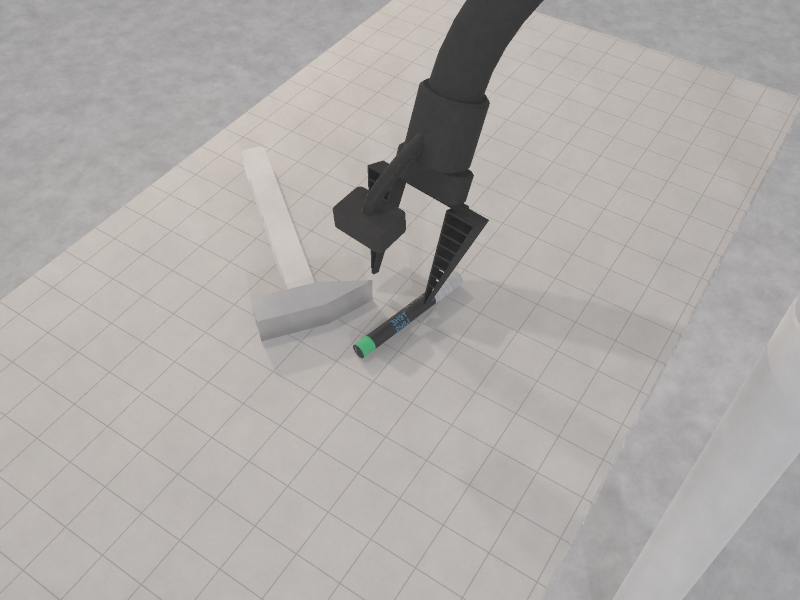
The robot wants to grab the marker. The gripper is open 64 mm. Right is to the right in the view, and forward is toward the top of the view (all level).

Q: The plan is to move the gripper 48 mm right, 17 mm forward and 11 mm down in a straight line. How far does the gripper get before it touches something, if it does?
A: All the way
